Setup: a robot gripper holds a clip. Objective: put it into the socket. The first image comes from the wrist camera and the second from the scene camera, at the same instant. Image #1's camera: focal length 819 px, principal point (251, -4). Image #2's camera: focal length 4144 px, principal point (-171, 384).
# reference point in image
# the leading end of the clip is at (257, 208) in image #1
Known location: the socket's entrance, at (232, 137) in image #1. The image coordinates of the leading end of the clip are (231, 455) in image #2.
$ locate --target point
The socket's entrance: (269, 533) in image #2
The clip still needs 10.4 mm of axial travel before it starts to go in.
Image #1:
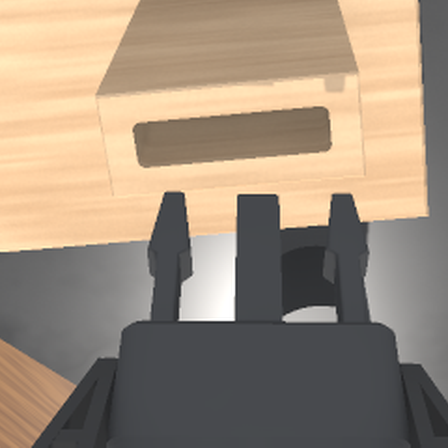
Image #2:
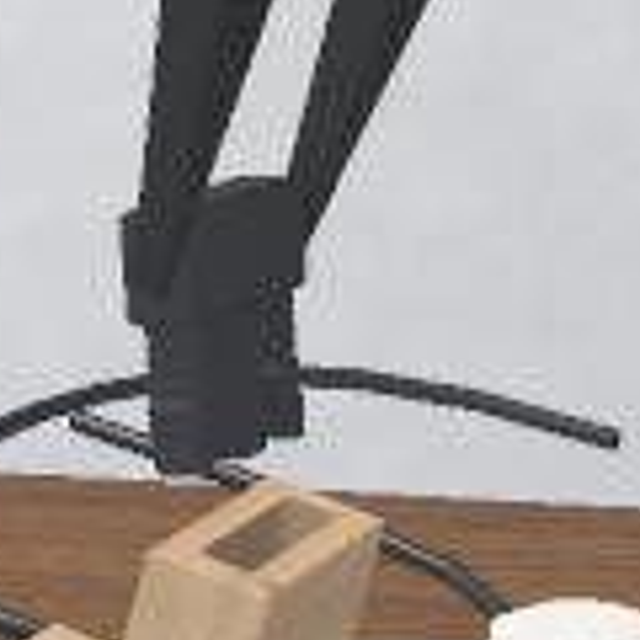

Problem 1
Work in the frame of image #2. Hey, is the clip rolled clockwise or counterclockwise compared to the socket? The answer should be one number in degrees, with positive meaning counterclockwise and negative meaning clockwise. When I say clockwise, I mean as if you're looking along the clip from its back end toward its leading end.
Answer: -6
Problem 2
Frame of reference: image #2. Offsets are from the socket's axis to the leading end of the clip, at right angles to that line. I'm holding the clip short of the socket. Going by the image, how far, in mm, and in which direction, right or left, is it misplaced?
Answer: 8 mm, left
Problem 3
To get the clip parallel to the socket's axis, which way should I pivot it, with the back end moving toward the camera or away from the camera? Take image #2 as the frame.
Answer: toward
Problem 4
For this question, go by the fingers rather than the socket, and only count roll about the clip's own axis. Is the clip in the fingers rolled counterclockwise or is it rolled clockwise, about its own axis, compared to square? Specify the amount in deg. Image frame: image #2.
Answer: 0°
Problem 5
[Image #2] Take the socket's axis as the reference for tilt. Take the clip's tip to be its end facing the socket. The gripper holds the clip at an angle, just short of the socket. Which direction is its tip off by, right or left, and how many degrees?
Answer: Right, 19 degrees
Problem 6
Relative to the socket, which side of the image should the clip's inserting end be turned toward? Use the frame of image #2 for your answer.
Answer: Left
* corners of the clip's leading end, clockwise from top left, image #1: (163, 191), (352, 192), (348, 225), (166, 223)
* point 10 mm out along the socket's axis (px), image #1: (230, 167)
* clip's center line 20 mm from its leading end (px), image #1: (258, 328)
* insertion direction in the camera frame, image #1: [0.01, -0.30, 0.95]
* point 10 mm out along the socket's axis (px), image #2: (286, 470)
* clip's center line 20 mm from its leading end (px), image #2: (220, 316)
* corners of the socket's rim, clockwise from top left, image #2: (197, 552), (287, 495), (339, 515), (250, 574)
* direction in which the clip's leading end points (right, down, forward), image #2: [0.09, 0.98, 0.17]
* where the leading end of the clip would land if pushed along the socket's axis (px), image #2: (214, 521)
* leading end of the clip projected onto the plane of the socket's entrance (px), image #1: (258, 174)
